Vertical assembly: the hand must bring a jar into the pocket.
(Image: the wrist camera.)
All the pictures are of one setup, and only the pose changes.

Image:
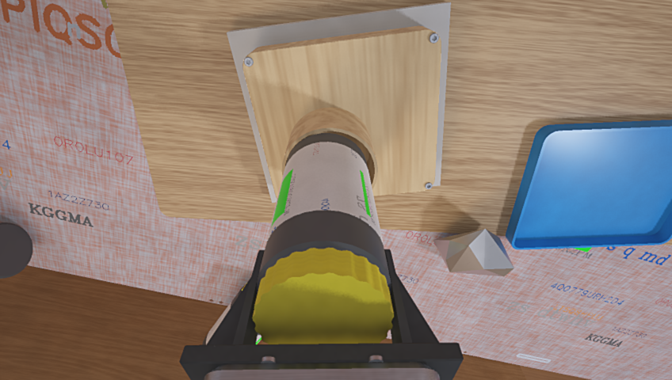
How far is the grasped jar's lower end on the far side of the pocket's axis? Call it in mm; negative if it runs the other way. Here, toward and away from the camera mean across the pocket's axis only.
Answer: -2.9
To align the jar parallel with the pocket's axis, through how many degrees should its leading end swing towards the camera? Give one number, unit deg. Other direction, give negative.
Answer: 0
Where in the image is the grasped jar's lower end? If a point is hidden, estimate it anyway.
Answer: (326, 169)
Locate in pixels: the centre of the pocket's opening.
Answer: (329, 173)

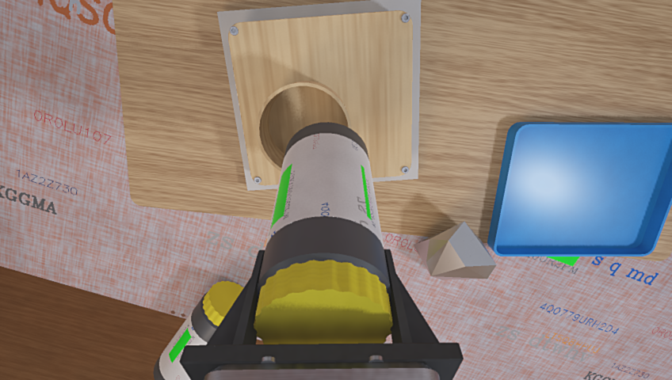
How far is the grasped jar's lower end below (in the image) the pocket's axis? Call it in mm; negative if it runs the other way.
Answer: 14.3
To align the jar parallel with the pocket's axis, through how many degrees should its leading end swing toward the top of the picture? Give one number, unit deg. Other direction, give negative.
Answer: -19
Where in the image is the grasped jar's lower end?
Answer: (326, 158)
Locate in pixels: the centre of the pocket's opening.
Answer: (304, 132)

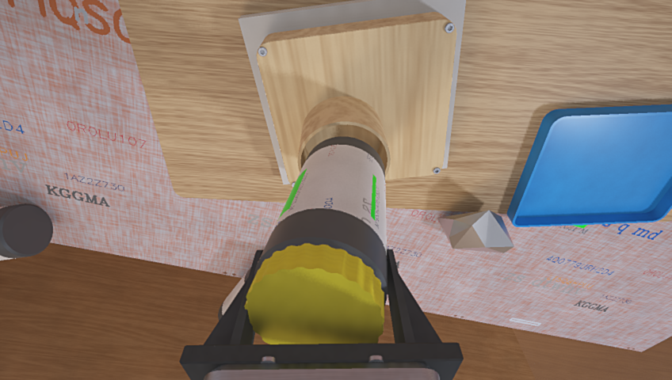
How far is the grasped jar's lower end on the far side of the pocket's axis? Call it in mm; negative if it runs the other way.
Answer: 0.0
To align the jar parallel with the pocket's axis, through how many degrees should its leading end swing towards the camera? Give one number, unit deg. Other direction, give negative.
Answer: 9
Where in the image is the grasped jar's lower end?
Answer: (344, 173)
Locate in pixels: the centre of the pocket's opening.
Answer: (344, 163)

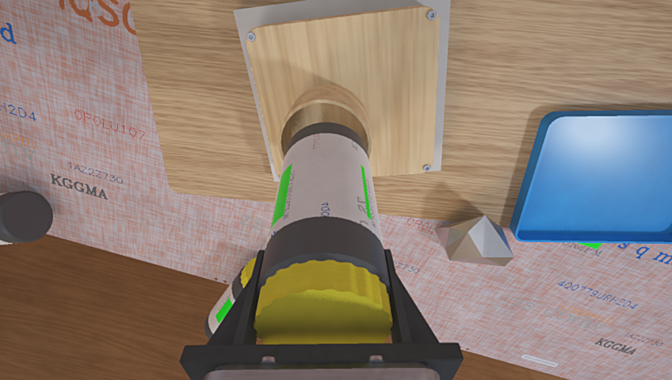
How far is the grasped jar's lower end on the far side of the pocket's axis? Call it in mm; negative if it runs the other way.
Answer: 1.0
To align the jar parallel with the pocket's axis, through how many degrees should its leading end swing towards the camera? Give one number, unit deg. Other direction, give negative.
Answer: -6
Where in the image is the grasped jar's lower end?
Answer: (326, 158)
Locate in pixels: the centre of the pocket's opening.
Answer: (324, 146)

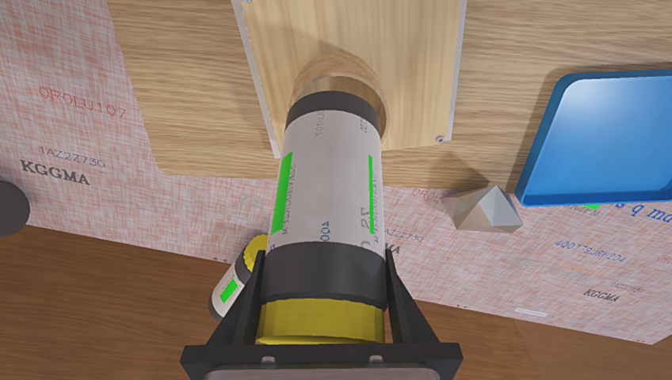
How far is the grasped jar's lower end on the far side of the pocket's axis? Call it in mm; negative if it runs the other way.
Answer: -6.9
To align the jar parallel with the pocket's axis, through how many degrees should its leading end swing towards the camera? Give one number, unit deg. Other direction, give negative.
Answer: -21
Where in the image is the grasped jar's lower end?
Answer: (333, 123)
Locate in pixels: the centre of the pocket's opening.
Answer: (338, 123)

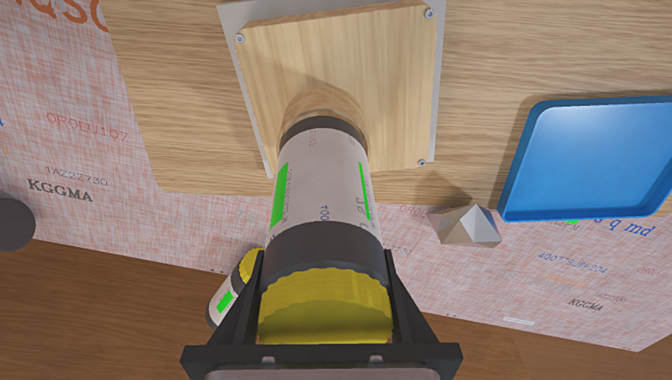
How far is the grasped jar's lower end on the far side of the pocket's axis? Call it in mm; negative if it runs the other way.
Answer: -8.2
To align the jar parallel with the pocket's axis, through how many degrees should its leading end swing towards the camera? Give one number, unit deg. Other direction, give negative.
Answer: -5
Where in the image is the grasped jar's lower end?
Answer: (322, 151)
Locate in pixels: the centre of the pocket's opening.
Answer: (323, 153)

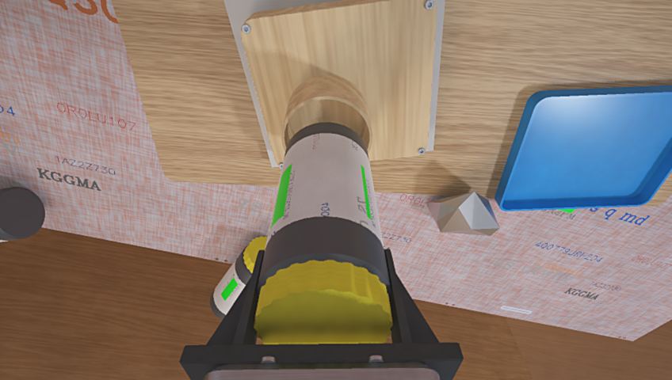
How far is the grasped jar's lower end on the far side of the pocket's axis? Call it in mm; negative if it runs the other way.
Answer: 0.0
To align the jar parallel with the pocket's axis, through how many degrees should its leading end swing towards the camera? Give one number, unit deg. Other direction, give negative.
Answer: 0
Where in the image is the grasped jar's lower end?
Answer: (326, 158)
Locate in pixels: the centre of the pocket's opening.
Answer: (327, 139)

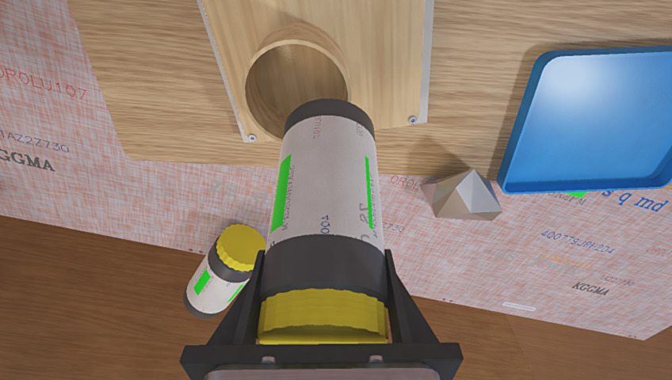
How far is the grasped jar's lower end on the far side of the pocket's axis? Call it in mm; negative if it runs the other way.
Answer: 15.6
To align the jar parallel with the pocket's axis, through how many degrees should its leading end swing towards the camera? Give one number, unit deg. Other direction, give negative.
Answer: -15
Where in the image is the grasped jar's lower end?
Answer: (329, 132)
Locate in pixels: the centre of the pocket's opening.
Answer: (296, 97)
